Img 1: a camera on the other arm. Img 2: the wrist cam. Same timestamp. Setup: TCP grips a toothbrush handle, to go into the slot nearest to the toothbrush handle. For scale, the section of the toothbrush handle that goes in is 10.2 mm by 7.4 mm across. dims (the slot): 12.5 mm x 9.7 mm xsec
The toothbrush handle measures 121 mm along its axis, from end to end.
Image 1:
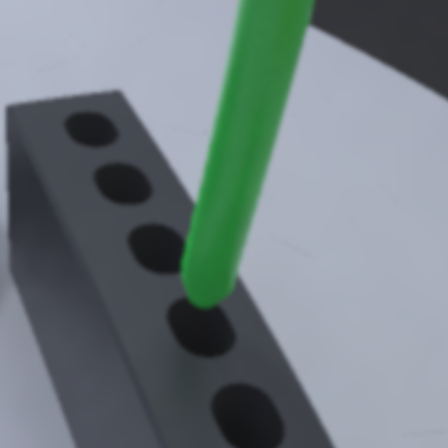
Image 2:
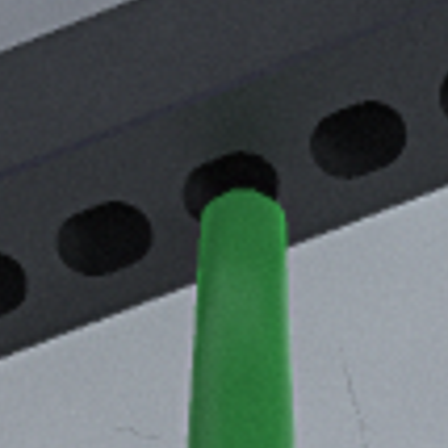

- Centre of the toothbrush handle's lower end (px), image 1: [203, 291]
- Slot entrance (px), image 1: [201, 326]
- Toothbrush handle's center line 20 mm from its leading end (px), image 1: [229, 189]
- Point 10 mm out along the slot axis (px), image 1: [212, 280]
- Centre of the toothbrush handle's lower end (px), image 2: [243, 206]
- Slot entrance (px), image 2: [230, 190]
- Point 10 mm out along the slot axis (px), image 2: [232, 227]
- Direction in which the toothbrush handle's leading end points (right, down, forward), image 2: [-0.05, -0.37, 0.93]
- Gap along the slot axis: 0.0059 m
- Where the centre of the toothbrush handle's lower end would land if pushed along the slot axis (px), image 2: [242, 185]
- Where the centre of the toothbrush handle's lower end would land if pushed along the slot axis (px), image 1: [196, 318]
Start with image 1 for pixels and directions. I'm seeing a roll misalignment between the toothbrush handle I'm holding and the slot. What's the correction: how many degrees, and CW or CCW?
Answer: 24° CCW
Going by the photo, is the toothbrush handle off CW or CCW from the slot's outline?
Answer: It's off 24° CW.
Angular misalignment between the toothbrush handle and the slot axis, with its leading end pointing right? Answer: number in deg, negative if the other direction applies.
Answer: -1
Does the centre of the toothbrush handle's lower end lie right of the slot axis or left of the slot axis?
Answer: Left
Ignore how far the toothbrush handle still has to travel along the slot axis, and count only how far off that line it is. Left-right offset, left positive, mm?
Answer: 1.0 mm
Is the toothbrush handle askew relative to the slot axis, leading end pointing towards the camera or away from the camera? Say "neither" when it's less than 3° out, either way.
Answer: neither
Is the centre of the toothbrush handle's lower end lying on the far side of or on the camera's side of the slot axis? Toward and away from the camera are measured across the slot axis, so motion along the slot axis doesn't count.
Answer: Far side
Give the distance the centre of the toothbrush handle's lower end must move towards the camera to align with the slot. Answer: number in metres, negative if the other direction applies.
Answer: 0.0013
